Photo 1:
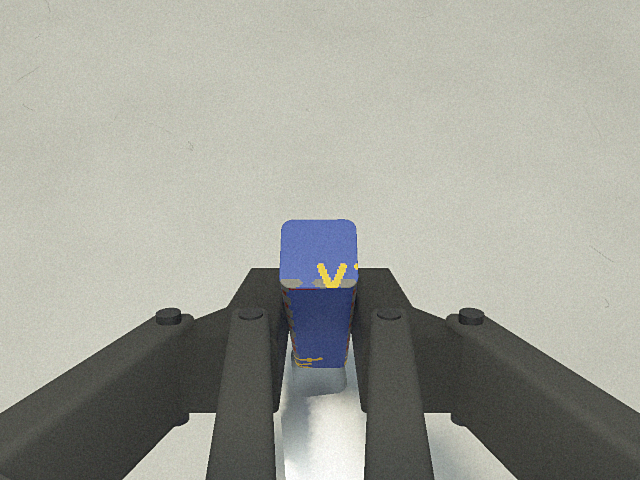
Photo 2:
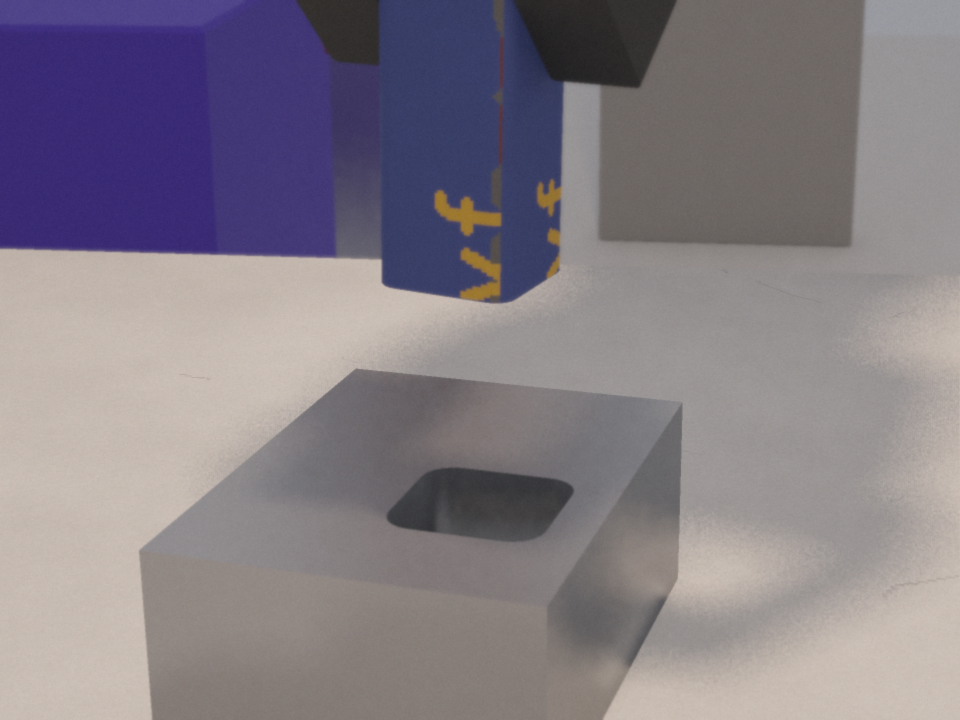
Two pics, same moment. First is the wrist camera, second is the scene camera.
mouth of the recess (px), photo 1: (318, 368)
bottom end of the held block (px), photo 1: (321, 342)
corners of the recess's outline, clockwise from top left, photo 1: (289, 345), (341, 339), (348, 391), (294, 398)
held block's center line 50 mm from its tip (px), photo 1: (319, 269)
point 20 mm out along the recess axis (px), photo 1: (319, 351)
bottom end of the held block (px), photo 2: (471, 277)
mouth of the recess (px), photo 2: (481, 502)
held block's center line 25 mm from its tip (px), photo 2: (473, 37)
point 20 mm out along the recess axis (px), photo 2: (479, 328)
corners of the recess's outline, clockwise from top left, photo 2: (432, 464), (581, 481), (535, 545), (375, 525)
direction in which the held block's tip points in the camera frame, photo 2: [-0.01, 0.94, 0.33]
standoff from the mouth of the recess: 25.9 mm
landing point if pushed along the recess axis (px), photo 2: (474, 504)
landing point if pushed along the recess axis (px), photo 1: (320, 366)
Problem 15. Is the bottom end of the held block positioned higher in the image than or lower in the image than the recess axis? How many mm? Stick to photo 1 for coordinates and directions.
higher, 0.8 mm
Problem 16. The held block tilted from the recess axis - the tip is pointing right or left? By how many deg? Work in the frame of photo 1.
right, 1.2°
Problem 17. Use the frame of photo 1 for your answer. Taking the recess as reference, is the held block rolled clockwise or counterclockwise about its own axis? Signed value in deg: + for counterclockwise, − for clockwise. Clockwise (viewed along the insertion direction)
-7.1
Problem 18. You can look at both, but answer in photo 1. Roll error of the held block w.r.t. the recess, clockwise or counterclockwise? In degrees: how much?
clockwise, 7.1°
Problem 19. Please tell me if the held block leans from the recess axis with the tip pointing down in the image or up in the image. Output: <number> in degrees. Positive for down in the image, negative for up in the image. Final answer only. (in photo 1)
-0.2
